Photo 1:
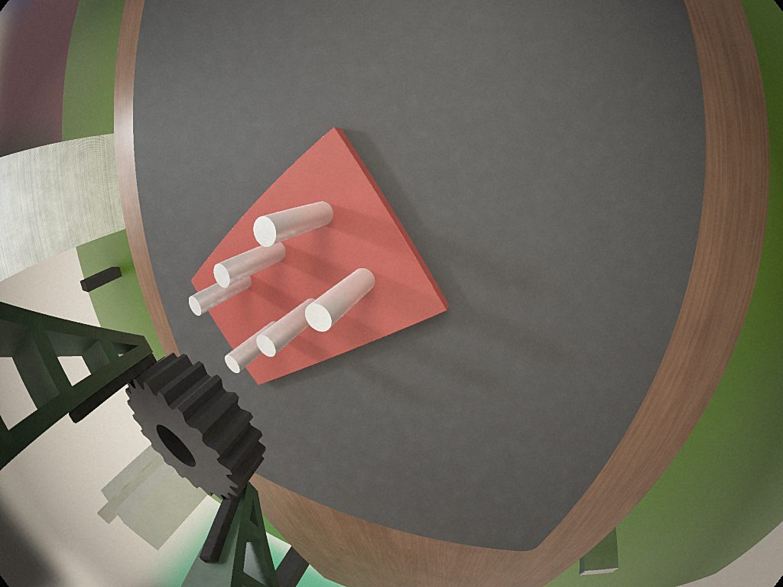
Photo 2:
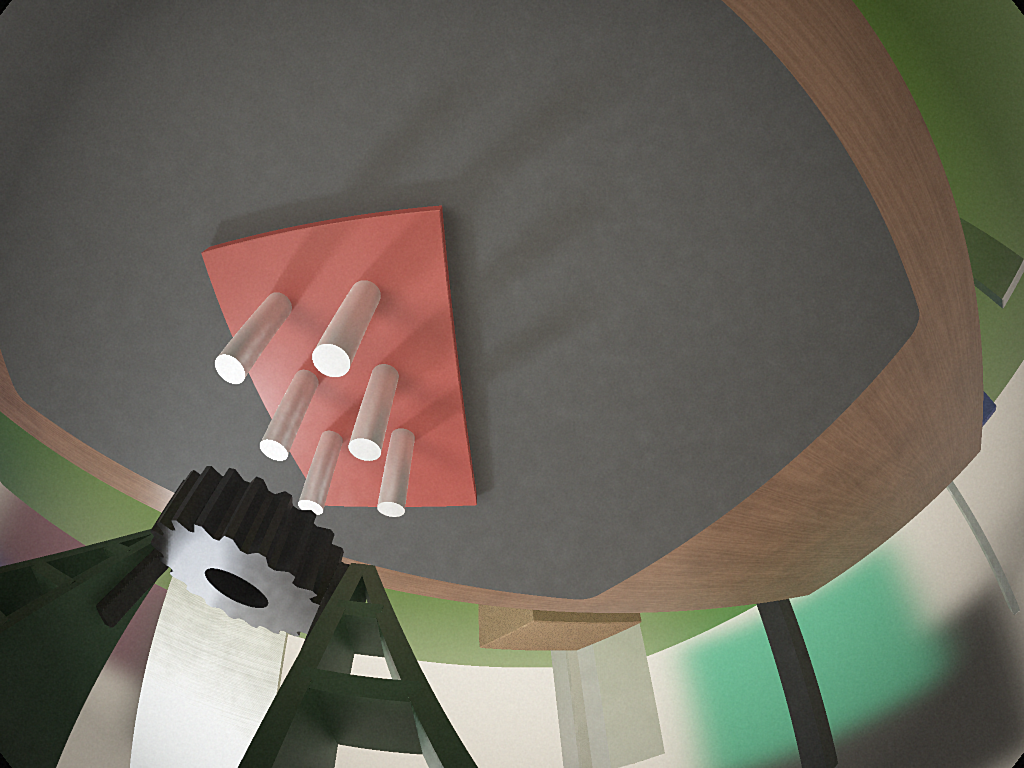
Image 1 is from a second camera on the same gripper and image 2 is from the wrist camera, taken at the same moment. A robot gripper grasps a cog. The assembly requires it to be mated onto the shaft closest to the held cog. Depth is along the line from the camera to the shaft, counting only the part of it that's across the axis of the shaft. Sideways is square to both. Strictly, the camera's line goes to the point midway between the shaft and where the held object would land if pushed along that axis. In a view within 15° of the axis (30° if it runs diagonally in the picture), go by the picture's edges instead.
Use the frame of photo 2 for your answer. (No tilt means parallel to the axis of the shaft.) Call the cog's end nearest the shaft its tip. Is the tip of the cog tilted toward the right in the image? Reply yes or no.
yes
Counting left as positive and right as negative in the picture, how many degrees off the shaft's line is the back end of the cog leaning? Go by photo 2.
5°
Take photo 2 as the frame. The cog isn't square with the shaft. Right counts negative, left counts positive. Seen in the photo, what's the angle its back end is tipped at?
5°
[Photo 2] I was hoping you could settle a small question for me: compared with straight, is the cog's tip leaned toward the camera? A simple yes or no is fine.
No
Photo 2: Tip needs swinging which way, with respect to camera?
Toward the camera.
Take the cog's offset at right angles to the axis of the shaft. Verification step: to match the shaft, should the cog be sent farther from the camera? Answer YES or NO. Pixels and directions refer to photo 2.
YES
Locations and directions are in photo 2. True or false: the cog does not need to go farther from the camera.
False
